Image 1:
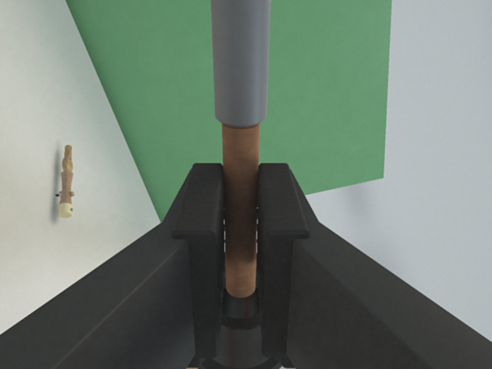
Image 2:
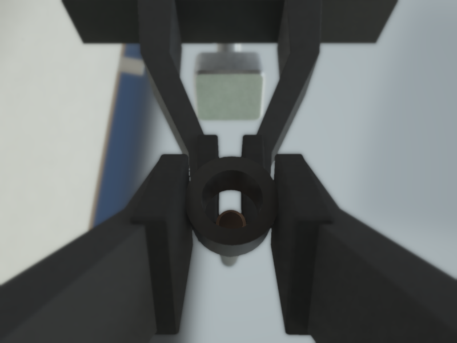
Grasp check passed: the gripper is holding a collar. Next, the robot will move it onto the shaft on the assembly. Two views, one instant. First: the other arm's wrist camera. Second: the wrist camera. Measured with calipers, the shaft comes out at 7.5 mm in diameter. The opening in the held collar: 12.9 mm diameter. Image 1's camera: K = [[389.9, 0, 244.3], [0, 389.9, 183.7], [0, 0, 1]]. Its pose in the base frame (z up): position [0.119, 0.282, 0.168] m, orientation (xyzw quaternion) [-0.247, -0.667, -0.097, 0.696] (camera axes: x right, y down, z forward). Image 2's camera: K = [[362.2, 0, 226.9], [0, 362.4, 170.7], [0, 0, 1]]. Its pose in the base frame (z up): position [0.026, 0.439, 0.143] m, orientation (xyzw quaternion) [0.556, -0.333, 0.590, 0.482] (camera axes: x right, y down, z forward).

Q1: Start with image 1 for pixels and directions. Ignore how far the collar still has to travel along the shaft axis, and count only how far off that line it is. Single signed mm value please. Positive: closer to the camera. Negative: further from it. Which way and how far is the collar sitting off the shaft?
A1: 1.7

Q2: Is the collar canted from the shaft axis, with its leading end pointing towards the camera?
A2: no

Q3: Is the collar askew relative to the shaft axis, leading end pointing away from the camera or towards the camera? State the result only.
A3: away
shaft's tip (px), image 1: (240, 288)
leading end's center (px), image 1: (240, 300)
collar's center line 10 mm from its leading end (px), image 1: (241, 330)
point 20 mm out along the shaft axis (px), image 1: (240, 340)
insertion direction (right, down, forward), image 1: [0.01, -0.86, -0.51]
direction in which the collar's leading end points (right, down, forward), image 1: [0.00, -0.91, -0.41]
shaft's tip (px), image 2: (230, 223)
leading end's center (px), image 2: (231, 215)
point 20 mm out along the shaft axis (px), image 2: (231, 208)
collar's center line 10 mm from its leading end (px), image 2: (231, 202)
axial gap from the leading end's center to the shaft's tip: 2.3 mm
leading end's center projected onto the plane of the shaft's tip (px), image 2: (231, 217)
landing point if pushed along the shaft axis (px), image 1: (240, 293)
